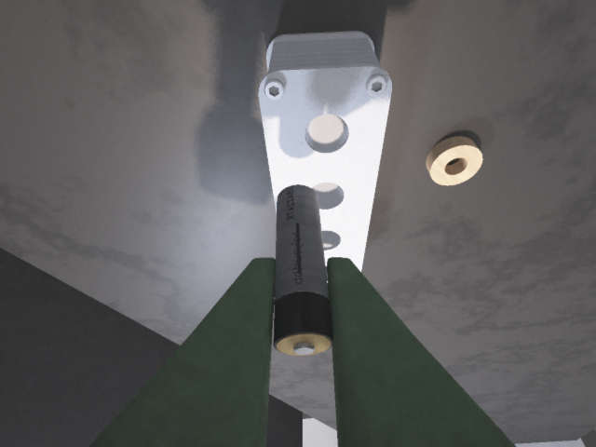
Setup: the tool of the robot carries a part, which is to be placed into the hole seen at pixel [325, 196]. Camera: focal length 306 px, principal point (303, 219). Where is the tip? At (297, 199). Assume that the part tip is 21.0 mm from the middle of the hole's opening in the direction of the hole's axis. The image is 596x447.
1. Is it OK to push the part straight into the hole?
Not yet. Swing the part's rear end 2° left, pivoting on its tip. Move the part 11.0 mm right and 18.5 mm away from the camera. Then slide it straight in.
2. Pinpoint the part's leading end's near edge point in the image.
(296, 183)
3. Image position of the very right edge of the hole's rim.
(344, 195)
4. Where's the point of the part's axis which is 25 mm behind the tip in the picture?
(300, 258)
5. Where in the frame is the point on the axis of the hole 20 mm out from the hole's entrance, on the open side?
(328, 231)
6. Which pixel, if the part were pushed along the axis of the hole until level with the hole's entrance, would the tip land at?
(297, 163)
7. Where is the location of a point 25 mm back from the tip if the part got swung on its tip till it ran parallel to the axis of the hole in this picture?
(297, 258)
